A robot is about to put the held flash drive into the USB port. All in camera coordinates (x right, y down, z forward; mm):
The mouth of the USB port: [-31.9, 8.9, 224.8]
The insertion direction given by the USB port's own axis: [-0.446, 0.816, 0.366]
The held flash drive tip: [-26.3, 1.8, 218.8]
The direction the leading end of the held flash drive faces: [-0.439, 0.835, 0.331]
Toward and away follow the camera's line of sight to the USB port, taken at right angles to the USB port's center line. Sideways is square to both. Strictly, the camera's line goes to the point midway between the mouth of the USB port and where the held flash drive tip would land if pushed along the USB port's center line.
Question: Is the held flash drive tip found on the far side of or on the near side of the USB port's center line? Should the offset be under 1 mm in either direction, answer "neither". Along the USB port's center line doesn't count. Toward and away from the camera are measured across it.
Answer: Near side
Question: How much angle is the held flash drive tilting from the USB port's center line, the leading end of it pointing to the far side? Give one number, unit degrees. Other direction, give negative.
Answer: -2
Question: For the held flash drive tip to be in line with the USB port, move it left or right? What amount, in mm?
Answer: Left, 1.2 mm
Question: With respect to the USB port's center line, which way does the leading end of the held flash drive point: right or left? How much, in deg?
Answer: Right, 1°
